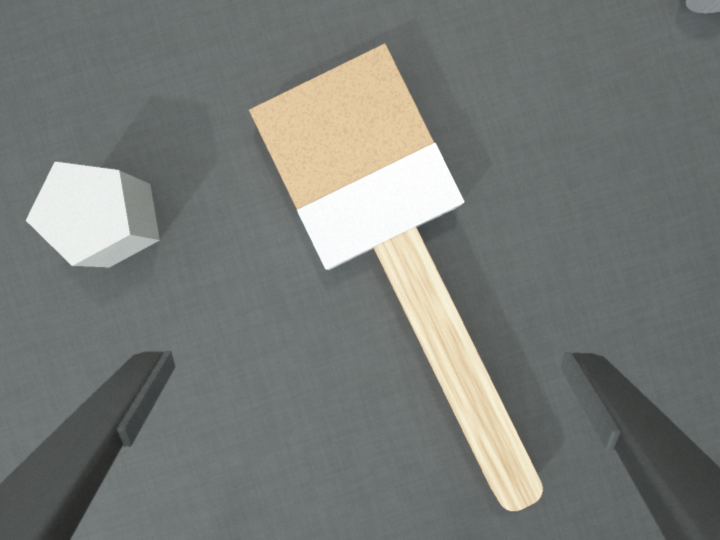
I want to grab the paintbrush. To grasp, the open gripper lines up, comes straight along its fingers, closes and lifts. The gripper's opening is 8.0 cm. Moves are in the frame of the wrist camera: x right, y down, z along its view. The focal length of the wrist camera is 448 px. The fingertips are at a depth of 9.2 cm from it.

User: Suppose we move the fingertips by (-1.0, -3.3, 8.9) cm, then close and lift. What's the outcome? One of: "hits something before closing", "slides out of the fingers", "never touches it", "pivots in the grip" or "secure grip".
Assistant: secure grip
